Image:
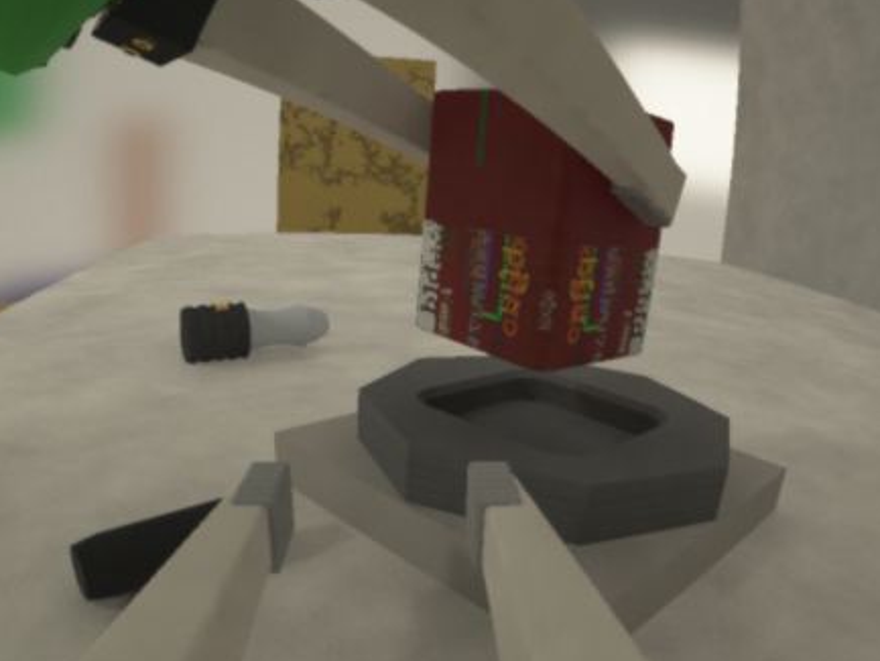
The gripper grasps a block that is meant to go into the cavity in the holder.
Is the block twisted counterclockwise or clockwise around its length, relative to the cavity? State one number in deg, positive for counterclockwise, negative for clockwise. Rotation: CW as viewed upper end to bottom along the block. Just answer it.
-3
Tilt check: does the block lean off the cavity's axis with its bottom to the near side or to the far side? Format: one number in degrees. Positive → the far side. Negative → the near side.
1
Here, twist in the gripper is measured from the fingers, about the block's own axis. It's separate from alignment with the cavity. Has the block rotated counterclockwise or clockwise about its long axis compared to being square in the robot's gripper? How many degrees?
0 degrees
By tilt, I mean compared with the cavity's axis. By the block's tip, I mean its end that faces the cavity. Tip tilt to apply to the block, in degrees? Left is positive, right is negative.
-2°
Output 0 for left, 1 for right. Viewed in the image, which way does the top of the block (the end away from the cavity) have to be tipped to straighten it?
0
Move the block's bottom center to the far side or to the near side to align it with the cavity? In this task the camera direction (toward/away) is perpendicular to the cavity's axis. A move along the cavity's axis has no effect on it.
far side
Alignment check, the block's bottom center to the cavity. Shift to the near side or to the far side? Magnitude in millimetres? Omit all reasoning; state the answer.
far side, 7.6 mm
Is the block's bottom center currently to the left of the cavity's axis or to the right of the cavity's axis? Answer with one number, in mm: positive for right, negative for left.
-5.7
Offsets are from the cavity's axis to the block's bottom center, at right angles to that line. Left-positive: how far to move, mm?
-5.7 mm
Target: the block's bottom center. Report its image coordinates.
x=530, y=338
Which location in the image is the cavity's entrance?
x=546, y=404
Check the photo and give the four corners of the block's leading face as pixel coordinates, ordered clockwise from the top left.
x=410, y=325, x=523, y=313, x=646, y=353, x=539, y=373
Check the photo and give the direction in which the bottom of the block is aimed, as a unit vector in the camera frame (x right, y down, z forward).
[-0.07, 0.90, 0.42]
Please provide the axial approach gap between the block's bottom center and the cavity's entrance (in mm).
18.1 mm
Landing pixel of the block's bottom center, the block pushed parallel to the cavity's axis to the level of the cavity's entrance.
x=522, y=411
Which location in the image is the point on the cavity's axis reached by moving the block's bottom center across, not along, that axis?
x=554, y=334
